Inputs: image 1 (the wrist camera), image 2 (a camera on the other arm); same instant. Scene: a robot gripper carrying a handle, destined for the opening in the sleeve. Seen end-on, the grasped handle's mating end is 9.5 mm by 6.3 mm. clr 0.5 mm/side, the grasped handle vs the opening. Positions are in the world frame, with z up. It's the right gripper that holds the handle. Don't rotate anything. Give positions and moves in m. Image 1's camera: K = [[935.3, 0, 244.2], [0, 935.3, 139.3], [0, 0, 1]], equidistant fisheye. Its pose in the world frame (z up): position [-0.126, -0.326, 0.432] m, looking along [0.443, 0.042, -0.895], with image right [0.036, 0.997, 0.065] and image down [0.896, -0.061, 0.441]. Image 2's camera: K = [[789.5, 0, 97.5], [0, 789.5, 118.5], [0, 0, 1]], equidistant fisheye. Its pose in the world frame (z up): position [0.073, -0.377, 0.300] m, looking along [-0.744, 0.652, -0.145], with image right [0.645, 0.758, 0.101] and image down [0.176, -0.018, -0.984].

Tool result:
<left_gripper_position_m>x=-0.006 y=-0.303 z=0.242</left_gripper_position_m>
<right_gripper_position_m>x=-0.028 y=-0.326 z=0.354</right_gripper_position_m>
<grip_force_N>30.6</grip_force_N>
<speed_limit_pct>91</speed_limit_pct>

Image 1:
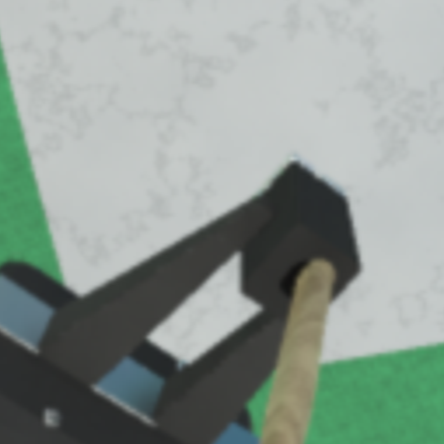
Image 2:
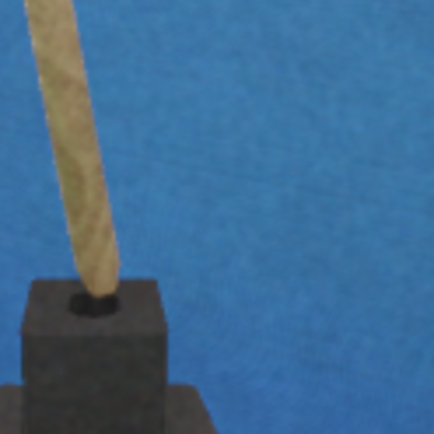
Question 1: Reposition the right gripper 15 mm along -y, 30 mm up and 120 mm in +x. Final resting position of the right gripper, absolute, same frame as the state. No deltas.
x=0.092 y=-0.341 z=0.384
